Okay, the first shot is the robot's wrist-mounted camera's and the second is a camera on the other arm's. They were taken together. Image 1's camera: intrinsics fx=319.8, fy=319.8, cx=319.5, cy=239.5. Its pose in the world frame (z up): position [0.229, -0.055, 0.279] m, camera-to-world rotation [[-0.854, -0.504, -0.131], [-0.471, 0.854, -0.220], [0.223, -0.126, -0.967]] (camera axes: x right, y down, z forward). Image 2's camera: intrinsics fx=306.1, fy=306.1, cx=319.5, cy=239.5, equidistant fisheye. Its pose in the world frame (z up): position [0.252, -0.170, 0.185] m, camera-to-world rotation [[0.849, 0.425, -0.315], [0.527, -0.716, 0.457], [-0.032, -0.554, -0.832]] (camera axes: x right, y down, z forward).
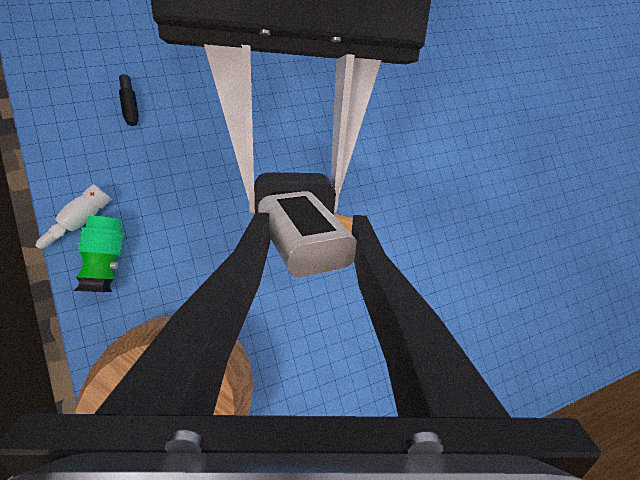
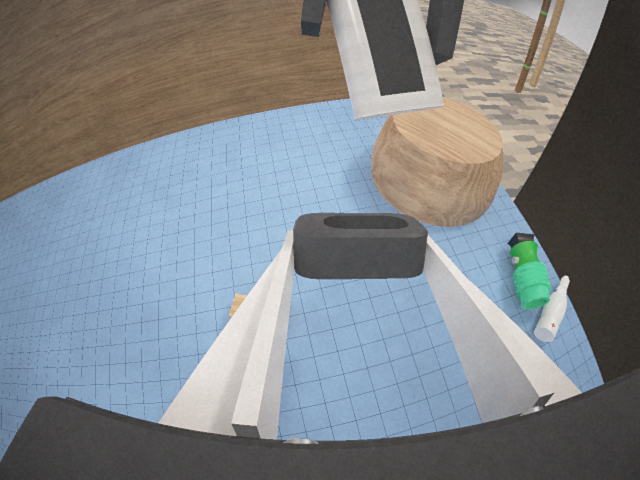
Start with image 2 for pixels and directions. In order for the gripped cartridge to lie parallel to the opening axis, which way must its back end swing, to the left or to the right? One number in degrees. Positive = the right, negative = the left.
12.1

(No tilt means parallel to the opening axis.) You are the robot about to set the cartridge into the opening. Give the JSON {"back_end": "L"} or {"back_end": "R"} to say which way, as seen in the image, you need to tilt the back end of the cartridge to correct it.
{"back_end": "R"}

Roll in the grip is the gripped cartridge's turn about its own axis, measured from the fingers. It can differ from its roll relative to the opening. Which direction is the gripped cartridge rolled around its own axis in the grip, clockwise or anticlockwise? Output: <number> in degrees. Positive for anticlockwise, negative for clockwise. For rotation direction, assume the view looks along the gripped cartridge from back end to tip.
-0.5

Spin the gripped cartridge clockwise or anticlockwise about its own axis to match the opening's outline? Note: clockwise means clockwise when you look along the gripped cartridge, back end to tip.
clockwise

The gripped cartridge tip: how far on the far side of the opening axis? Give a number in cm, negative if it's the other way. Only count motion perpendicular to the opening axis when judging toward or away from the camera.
-1.44

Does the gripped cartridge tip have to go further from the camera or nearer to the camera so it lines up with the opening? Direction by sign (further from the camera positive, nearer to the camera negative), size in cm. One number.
1.44
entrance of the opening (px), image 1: (292, 205)
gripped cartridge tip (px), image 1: (287, 207)
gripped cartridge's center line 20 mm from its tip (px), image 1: (302, 227)
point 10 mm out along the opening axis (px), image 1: (294, 212)
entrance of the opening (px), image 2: (366, 221)
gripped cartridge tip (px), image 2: (399, 112)
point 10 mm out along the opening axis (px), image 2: (367, 194)
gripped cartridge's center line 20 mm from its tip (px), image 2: (385, 49)
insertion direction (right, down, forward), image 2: [0.00, 0.94, 0.33]
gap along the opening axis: 3.84 cm
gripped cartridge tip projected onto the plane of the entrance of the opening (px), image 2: (394, 235)
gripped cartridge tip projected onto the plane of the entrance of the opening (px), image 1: (281, 179)

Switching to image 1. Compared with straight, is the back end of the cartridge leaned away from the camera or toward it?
Away from the camera

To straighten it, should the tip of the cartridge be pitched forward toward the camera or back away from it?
The tip should be pitched back away from the camera.
